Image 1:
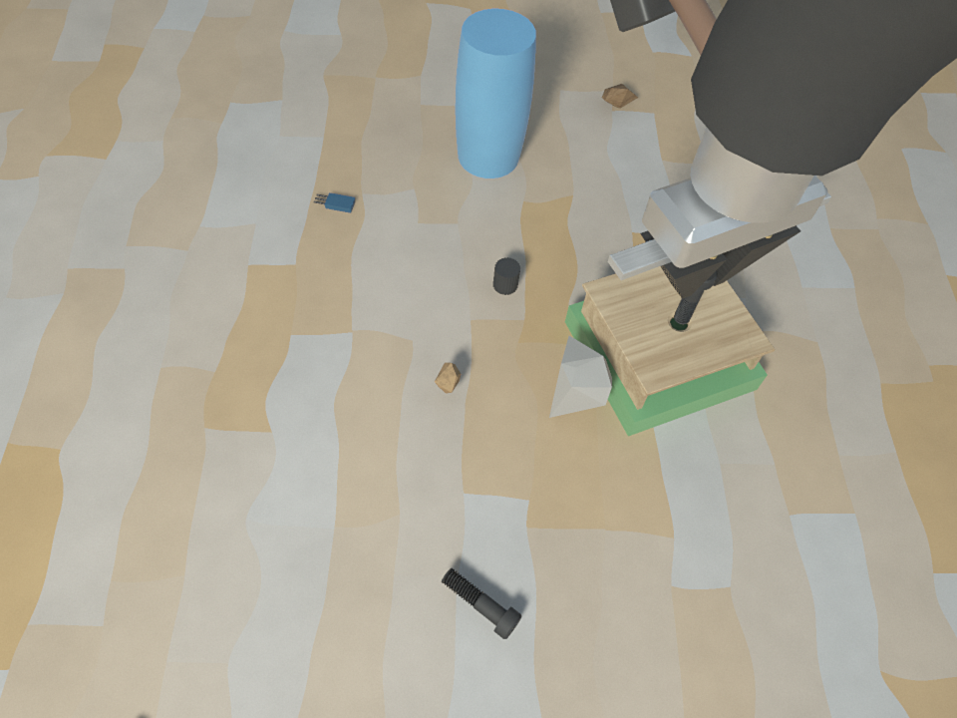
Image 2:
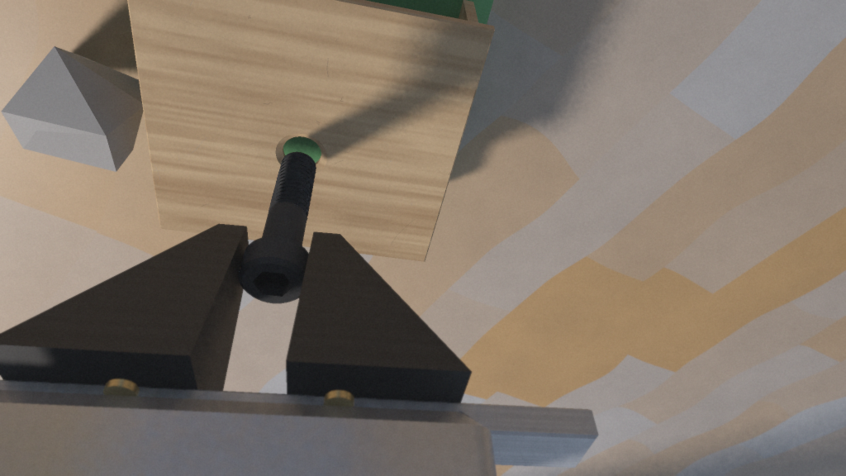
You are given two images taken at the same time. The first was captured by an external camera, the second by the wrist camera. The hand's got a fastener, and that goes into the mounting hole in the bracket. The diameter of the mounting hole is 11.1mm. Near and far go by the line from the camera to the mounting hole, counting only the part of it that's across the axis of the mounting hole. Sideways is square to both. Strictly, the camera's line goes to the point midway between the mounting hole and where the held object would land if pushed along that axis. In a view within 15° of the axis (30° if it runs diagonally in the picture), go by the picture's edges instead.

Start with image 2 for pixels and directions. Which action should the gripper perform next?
It's lined up and straight, so slide it straight in.
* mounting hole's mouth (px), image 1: [679, 321]
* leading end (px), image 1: [681, 317]
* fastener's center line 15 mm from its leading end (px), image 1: [688, 303]
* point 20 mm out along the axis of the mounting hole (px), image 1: [688, 302]
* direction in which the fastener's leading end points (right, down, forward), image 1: [-0.05, 0.53, 0.85]
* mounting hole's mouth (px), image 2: [301, 155]
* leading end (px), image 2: [299, 165]
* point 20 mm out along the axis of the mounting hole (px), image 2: [291, 199]
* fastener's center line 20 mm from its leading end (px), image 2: [288, 211]
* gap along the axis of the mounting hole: 4.5 mm
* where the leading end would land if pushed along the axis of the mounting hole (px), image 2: [301, 156]
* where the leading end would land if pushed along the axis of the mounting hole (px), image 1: [679, 322]
